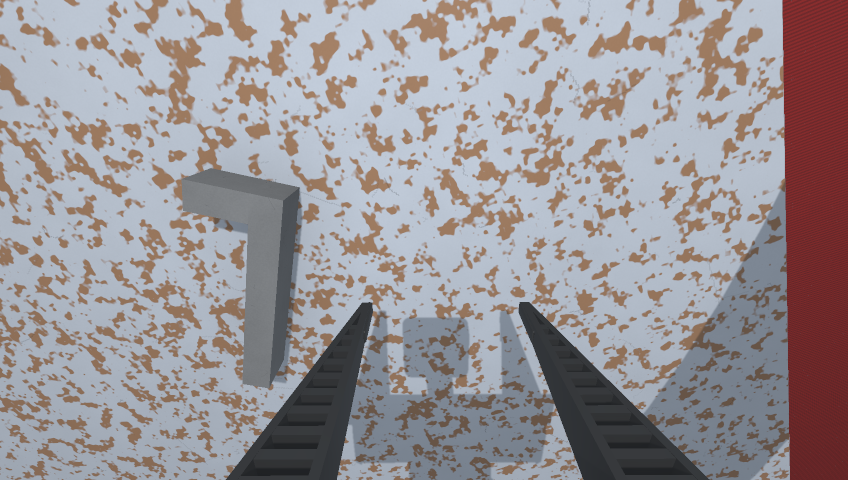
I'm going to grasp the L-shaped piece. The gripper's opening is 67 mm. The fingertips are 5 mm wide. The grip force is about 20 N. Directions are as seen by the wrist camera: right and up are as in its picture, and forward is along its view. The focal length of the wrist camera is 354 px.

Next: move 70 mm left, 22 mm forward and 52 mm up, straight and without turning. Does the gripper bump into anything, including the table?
Yes.

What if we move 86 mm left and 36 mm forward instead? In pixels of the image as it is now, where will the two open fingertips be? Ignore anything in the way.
[227, 295] and [347, 294]

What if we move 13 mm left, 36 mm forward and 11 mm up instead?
[359, 275] and [478, 275]
